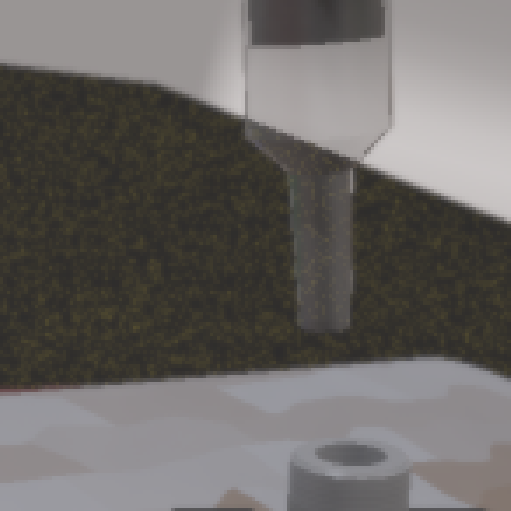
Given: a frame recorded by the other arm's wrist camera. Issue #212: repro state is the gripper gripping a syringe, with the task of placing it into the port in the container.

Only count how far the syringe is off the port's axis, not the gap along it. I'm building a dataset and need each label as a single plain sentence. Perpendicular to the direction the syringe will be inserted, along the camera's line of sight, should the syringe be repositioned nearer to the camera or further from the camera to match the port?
It should be repositioned nearer to the camera.
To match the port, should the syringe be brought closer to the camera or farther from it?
Closer
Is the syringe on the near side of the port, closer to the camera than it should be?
No
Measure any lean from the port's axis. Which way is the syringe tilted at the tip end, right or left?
Right
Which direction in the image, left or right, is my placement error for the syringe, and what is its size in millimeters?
Left, 3 mm
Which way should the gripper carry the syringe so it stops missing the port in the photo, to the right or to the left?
It should carry it to the right.
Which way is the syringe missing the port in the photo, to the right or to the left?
It's missing it to the left.
